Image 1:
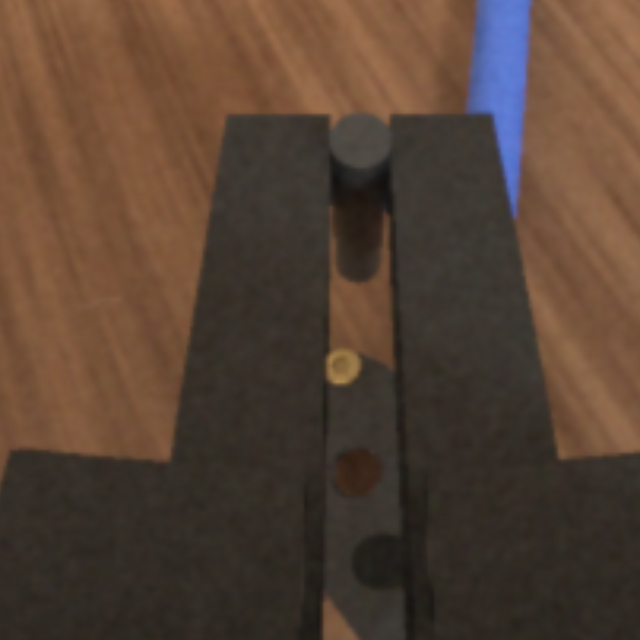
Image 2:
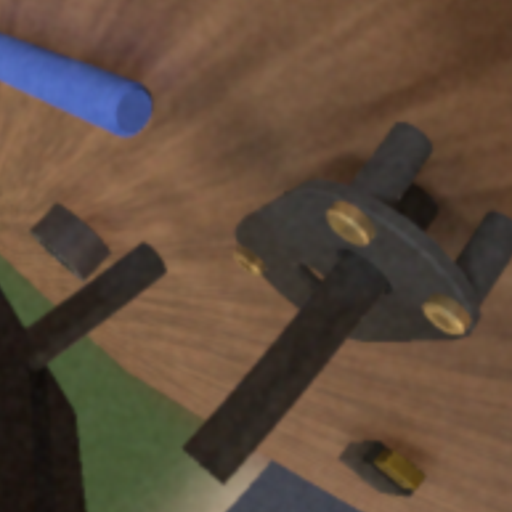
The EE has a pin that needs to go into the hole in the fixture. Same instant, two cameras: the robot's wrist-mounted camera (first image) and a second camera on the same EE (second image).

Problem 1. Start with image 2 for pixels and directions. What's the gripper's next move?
Tilt the pin's tail end 9° right and 10° farther from the camera, pivoting on its leading end. Move the pin 20 mm right and 19 mm closer to the camera. Then slide it straight in.
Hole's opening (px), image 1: (356, 471)
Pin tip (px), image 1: (357, 261)
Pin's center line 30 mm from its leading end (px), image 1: (359, 173)
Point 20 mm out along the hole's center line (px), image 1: (315, 449)
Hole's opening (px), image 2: (316, 281)
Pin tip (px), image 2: (153, 258)
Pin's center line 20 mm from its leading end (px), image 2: (49, 336)
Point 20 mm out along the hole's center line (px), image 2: (216, 401)
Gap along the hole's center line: 8 mm
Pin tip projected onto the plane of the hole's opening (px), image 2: (188, 218)
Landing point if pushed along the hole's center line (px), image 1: (371, 280)
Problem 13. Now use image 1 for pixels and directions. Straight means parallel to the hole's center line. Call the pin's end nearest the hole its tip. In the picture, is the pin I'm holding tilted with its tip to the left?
Yes
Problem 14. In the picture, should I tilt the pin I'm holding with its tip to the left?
No
